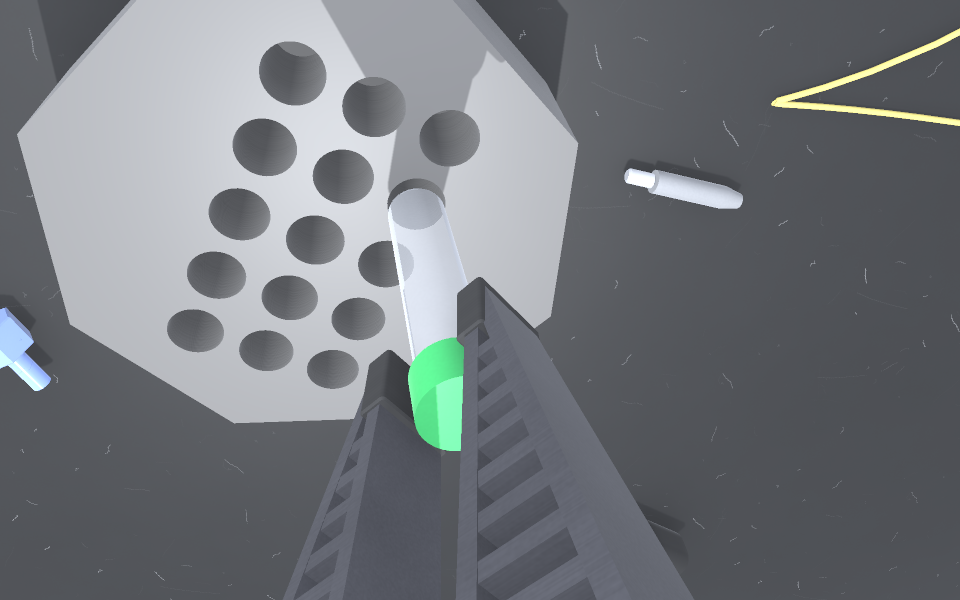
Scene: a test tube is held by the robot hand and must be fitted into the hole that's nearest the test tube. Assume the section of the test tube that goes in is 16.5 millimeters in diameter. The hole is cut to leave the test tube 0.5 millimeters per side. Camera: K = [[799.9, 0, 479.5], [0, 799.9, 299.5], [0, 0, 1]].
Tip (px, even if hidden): (416, 212)
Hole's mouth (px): (416, 204)
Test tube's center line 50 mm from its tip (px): (439, 309)
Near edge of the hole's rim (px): (413, 178)
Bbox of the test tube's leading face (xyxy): [390, 189, 441, 235]
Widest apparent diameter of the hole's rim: 58 px
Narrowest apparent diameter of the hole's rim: 51 px
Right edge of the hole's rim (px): (445, 201)
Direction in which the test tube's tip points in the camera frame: [-0.17, -0.55, 0.82]
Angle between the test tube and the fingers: 10°
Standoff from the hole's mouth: 8.4 mm
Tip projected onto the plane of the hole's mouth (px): (414, 198)
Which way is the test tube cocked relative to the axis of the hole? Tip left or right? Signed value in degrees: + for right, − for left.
-3
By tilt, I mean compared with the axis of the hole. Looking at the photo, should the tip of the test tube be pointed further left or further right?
It should be pointed further right.
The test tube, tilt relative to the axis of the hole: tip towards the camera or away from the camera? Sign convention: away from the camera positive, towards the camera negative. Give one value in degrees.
2
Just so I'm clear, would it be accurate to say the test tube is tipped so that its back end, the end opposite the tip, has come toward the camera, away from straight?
Yes
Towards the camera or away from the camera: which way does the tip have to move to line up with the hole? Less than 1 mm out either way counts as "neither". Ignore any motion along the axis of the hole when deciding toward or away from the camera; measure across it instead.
Away
